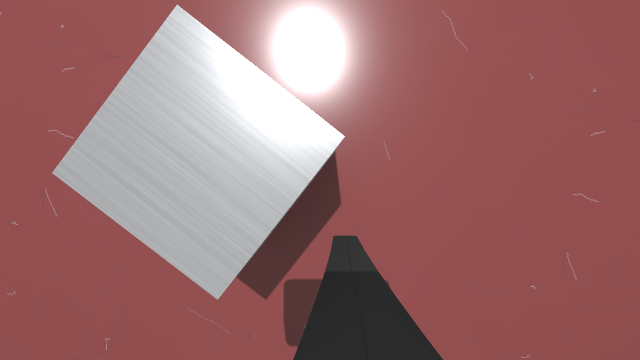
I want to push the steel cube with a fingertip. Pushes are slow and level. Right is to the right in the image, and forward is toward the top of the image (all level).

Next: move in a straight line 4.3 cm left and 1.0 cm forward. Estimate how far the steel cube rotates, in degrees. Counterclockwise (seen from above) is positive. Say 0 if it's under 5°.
-16
